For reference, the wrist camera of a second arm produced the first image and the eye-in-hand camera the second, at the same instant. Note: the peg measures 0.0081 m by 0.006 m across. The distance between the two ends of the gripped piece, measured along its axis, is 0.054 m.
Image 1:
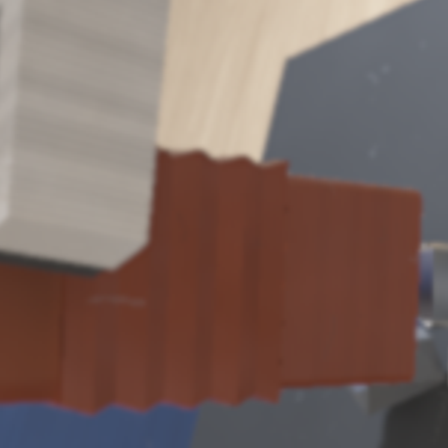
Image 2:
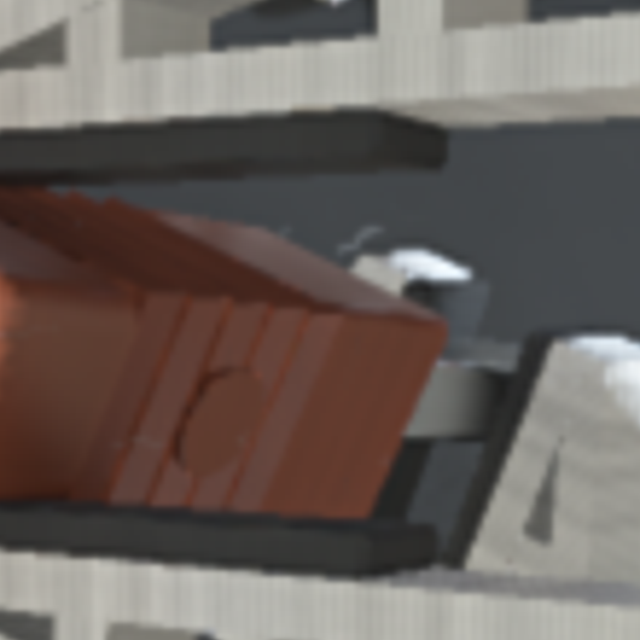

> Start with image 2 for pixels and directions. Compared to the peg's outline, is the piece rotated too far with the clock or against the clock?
with
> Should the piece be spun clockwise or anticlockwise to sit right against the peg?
anticlockwise
